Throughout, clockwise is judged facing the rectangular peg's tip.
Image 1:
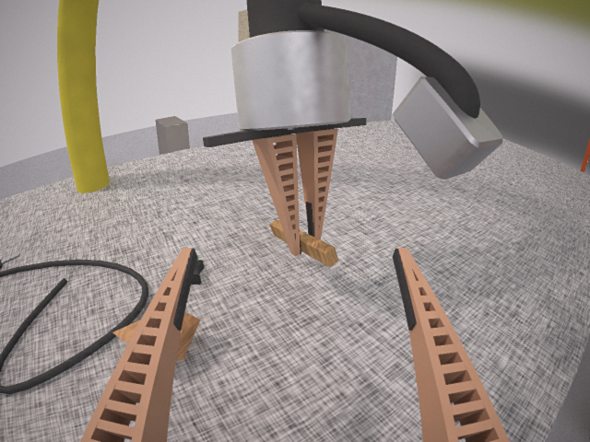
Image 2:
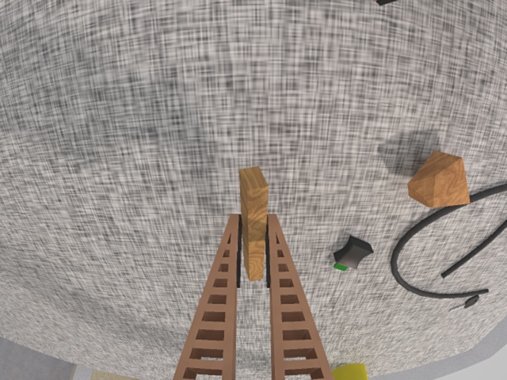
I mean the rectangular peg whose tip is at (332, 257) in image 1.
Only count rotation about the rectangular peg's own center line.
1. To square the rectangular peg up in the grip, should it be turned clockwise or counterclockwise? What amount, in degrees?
17 degrees clockwise
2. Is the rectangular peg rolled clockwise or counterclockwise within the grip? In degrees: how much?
17 degrees counterclockwise
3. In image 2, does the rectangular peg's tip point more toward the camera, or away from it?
toward
